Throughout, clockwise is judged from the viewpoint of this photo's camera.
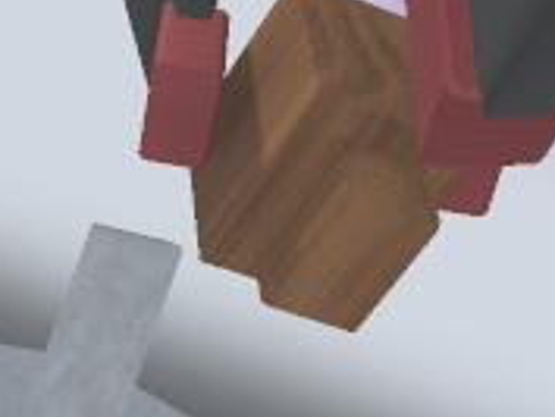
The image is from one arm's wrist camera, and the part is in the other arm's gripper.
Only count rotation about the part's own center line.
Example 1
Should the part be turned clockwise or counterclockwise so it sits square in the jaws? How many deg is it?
Counterclockwise, 19°
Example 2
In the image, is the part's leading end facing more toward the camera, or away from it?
Toward
